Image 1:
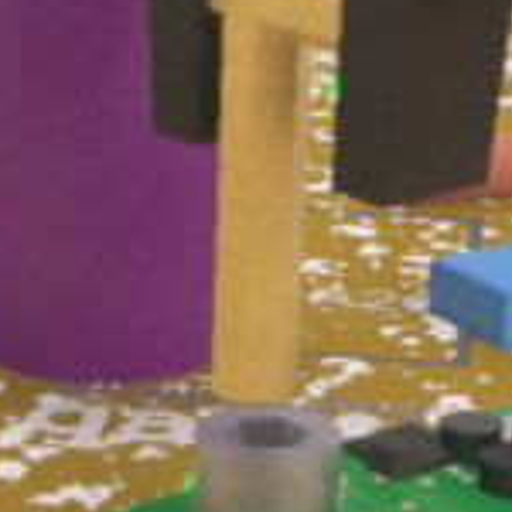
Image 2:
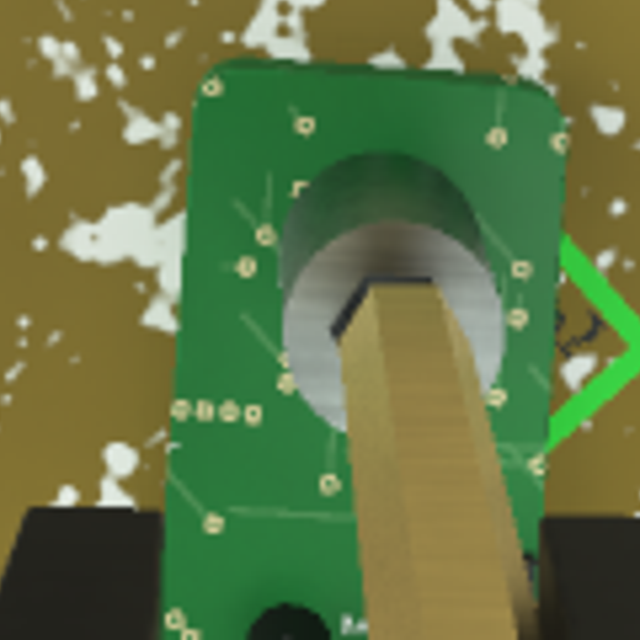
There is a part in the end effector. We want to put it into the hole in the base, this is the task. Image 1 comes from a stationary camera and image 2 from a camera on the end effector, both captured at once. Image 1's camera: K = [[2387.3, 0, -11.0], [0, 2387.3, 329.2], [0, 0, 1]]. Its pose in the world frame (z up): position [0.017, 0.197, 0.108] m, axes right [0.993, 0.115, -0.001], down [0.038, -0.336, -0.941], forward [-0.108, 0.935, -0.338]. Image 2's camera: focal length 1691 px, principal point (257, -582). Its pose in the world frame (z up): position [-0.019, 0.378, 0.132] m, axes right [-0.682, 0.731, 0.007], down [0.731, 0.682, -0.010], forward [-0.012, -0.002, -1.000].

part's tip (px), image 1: (254, 394)
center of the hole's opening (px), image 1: (268, 432)
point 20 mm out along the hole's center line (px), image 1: (276, 248)
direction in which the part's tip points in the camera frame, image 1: [0.00, 0.94, 0.34]
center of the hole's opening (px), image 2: (394, 332)
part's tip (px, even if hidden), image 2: (403, 339)
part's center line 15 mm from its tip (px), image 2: (428, 478)
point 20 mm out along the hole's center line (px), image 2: (424, 518)
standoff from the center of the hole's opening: 4.7 mm
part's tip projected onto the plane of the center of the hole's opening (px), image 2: (397, 303)
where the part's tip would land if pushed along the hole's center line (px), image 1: (252, 436)

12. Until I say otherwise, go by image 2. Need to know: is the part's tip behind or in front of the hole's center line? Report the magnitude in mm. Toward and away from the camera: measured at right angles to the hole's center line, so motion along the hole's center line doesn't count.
2.0 mm in front

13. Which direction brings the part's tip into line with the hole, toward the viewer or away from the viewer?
away

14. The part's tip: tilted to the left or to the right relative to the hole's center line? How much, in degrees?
0.0 degrees
